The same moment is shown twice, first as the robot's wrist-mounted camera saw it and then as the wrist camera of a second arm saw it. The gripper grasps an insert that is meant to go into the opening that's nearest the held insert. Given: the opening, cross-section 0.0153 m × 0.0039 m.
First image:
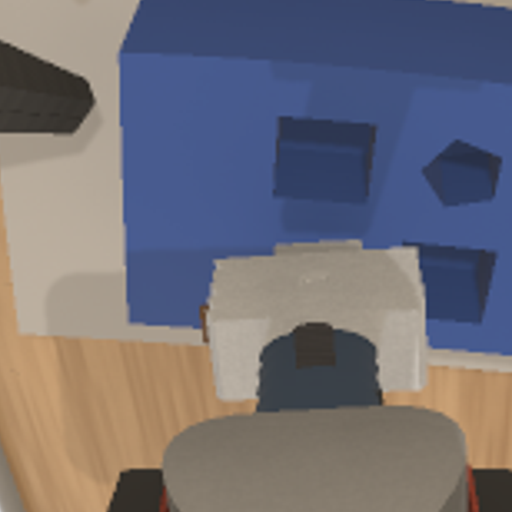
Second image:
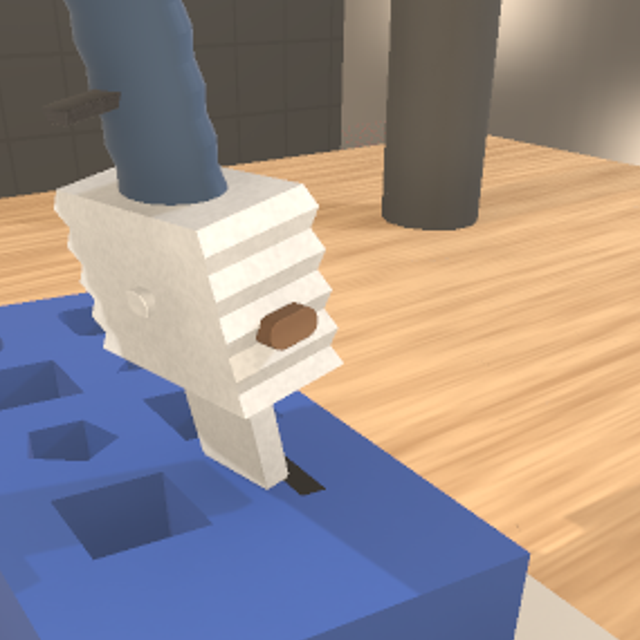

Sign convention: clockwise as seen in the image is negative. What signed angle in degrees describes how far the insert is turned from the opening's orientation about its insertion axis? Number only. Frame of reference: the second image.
8.5
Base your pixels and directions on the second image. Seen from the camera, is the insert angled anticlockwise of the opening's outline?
Yes
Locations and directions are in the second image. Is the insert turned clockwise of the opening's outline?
No.
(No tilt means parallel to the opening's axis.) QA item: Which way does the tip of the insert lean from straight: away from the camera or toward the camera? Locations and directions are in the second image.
The tip leans 4.2° away from the camera.
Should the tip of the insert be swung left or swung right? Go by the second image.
It should be swung left.
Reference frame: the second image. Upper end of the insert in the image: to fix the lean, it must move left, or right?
right
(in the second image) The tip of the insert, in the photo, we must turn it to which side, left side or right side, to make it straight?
left
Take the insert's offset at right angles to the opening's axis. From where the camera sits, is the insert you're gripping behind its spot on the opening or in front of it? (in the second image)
In front
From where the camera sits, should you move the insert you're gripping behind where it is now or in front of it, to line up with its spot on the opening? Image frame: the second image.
Behind
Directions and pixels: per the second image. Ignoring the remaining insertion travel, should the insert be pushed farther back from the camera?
Yes.
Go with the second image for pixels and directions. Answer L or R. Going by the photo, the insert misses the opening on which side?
L
